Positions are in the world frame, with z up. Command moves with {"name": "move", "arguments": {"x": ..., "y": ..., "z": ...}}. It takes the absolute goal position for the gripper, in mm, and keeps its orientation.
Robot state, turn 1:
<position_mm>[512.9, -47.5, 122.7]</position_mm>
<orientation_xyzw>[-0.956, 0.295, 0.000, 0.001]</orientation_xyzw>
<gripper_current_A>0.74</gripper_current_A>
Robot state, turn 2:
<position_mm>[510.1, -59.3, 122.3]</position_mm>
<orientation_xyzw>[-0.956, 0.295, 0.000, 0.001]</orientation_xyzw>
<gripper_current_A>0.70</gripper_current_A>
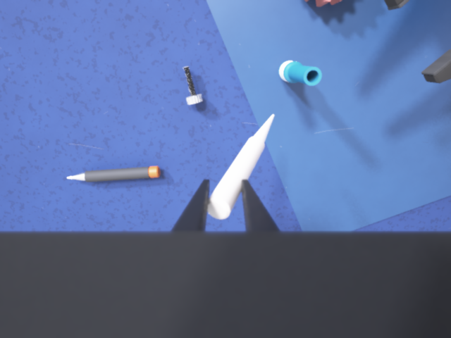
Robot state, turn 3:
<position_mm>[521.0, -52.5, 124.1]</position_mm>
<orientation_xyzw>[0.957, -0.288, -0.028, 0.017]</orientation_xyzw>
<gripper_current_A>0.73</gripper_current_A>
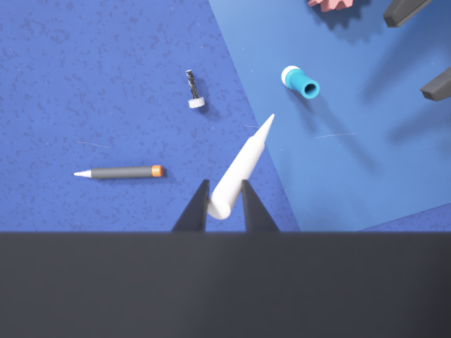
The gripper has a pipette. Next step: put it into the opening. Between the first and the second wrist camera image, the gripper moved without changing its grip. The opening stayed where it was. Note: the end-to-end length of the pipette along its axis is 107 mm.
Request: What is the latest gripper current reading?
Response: 0.73 A

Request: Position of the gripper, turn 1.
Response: [512.9, -47.5, 122.7]
